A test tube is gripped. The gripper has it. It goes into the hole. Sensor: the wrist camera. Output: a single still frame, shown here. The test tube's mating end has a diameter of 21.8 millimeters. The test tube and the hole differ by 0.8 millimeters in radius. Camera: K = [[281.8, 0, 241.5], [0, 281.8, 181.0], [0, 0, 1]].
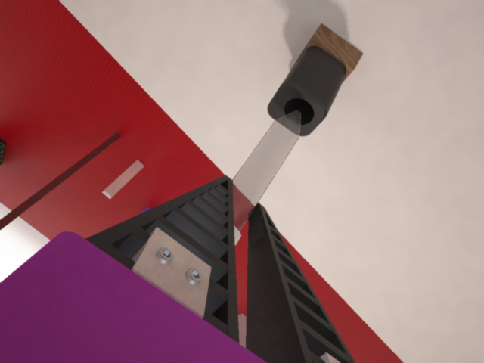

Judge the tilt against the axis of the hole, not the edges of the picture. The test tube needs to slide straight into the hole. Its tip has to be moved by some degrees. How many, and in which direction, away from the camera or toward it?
8 degrees, away from the camera.

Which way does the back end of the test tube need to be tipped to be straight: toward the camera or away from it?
The back end needs to be tipped toward the camera.

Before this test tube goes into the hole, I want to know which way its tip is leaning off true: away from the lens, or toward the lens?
Toward the lens

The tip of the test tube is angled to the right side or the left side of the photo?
It is angled to the right side.

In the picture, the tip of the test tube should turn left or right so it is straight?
left
